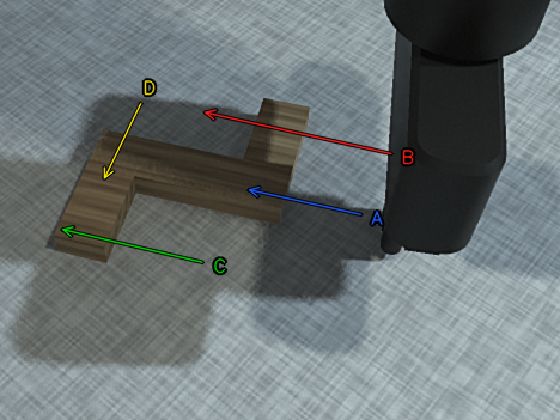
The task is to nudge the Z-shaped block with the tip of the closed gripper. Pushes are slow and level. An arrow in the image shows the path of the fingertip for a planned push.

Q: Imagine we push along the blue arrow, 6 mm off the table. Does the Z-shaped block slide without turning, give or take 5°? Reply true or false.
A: true

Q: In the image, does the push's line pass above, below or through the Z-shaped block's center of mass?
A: Through it

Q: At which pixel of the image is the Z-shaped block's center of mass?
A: (189, 176)

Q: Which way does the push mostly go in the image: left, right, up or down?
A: left
